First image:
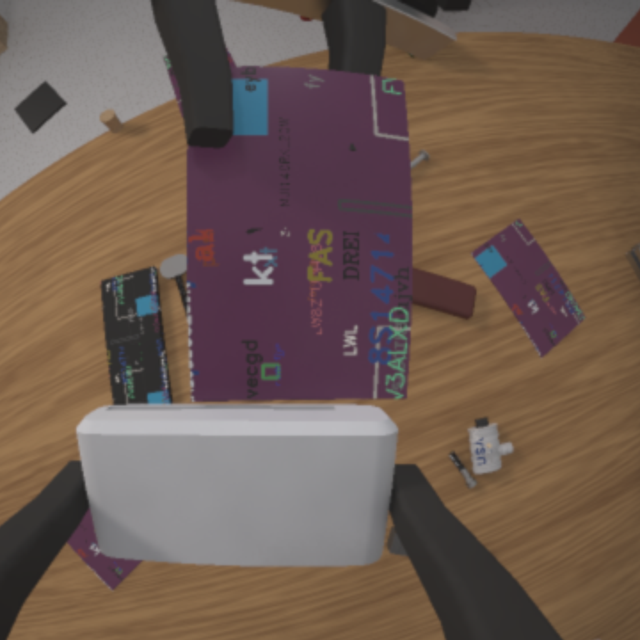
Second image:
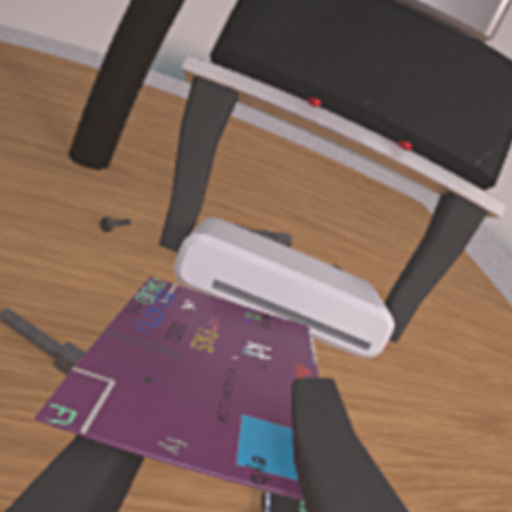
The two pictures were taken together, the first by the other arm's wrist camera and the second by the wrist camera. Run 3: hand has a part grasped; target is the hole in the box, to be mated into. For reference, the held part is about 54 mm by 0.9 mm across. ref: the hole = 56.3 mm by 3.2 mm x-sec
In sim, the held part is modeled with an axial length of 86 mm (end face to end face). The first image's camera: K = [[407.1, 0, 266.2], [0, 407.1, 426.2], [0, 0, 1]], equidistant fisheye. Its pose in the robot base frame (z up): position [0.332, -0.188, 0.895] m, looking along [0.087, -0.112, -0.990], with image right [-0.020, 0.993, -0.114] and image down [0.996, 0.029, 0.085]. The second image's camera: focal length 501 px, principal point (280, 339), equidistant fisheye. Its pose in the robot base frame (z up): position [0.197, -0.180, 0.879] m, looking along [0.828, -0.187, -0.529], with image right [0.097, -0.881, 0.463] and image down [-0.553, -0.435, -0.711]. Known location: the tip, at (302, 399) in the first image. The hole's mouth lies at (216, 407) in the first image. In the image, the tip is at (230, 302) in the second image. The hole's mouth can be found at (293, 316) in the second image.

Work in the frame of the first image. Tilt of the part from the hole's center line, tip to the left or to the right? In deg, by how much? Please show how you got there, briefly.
Tip at (302, 399)
50 mm back along its center line: (303, 193)
If it were straight, that would be at (303, 193)
The difference has a component of 0.0 px to the right
At about 4.28 px/mm, that's 0.0 / 4.28 = 0.0 mm
Its rear end leans asin(0.0 / 50) = 0° that way
So: 0 deg

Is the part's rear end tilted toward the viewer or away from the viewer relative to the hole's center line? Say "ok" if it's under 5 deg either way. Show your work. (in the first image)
Tip at (302, 399)
50 mm back along its center line: (303, 193)
If it were straight, that would be at (303, 193)
The difference has a component of 0.0 px toward the viewer
At about 1.15 px/mm, that's 0.0 / 1.15 = 0.0 mm
Its rear end leans asin(0.0 / 50) = 0° that way
So: ok

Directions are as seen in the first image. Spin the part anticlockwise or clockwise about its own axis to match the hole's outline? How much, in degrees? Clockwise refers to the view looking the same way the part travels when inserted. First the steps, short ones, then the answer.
Across its tip, its midline runs from (197, 401) to (400, 398)
Matched to the hole, that would run from (198, 399) to (403, 400)
So it's rolled about 5° anticlockwise
So: 5 deg clockwise

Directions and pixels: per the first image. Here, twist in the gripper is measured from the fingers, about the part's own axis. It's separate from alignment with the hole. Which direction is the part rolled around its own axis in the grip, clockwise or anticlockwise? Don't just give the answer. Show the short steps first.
Across its tip, its midline runs from (197, 401) to (400, 398)
Square in the fingers, that would run from (199, 410) to (385, 391)
So it's rolled about 19° clockwise
So: clockwise
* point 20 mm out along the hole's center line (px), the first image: (213, 323)
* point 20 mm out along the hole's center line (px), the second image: (295, 339)
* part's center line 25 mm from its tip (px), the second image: (222, 331)
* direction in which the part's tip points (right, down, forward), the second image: [-0.01, -0.38, 0.92]
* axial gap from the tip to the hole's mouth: 1.1 mm
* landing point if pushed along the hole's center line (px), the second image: (230, 301)
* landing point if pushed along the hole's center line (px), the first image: (302, 404)

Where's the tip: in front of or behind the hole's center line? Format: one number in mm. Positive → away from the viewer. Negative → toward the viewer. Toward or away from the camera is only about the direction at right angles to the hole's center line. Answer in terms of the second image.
-3.3
